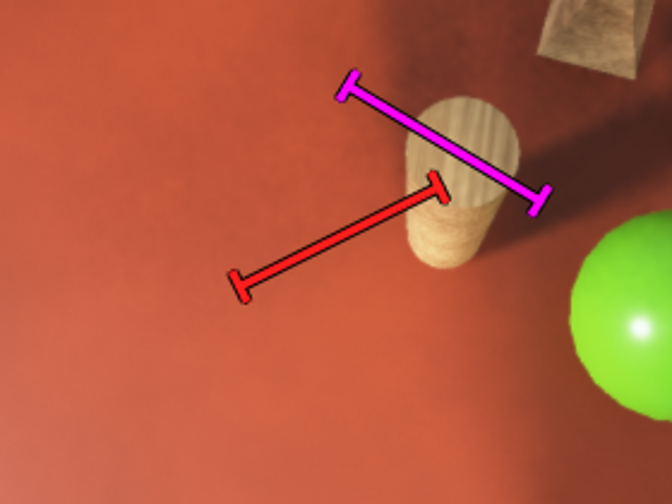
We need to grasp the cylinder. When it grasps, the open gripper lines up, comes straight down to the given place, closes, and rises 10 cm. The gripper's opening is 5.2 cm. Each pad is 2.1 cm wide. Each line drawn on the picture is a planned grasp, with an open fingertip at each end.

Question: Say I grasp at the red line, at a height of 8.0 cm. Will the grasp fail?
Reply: Yes.
